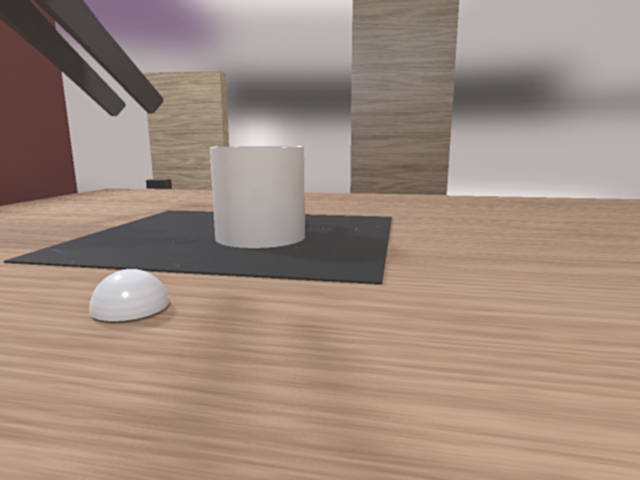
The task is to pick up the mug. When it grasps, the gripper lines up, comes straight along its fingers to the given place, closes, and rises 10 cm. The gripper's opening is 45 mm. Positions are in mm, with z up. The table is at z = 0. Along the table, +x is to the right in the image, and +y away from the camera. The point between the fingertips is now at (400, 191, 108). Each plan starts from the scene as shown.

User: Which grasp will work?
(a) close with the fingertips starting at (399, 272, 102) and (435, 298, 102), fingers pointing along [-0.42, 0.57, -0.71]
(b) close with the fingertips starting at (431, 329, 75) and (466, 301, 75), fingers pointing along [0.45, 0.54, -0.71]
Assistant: (b)

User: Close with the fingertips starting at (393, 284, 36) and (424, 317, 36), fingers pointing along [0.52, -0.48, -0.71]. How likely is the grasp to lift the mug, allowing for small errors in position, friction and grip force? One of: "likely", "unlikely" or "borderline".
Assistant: unlikely

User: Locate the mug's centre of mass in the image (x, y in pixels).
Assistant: (262, 199)

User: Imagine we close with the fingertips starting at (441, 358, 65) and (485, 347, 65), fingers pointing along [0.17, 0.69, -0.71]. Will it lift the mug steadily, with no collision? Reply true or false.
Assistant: false

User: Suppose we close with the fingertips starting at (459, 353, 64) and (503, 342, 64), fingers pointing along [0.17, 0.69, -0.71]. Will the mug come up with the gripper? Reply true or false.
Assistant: true

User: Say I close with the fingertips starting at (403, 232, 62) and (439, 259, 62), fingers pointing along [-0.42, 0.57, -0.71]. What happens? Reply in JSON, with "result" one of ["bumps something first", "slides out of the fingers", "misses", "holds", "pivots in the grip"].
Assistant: {"result": "bumps something first"}

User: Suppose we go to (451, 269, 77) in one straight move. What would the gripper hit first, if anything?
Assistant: The mug

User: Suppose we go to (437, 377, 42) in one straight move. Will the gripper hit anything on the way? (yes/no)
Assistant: yes

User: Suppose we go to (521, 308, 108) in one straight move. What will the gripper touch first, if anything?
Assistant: Nothing

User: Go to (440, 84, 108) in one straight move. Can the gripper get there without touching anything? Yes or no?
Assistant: Yes
